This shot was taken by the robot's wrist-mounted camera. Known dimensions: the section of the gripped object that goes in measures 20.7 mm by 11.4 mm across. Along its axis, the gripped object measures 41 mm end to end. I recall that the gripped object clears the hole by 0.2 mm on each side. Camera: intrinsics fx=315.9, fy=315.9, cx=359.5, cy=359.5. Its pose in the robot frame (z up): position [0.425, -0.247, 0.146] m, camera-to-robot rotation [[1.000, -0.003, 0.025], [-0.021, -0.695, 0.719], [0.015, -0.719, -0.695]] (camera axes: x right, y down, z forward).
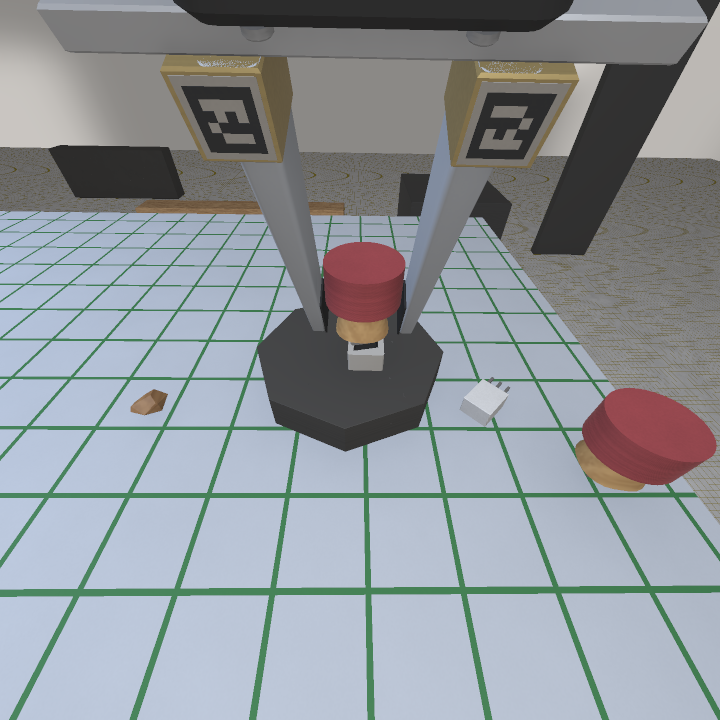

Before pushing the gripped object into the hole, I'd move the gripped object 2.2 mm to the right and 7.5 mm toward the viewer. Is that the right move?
No. That move goes the wrong way. Move the gripped object 2.2 mm to the right and 7.5 mm away from the viewer. Then slide it straight in.
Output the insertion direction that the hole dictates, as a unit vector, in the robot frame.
[0.00, 0.00, -1.00]
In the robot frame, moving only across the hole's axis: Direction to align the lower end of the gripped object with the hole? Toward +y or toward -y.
+y
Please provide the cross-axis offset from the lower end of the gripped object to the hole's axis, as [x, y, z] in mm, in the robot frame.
[2.6, 7.4, 0.0]
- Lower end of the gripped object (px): (362, 334)
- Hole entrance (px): (366, 337)
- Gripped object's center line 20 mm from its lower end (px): (363, 302)
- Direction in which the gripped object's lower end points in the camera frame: [-0.02, 0.71, 0.70]
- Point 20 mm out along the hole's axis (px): (367, 307)
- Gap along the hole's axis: 7.9 mm
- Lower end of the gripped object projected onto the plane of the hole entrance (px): (361, 346)
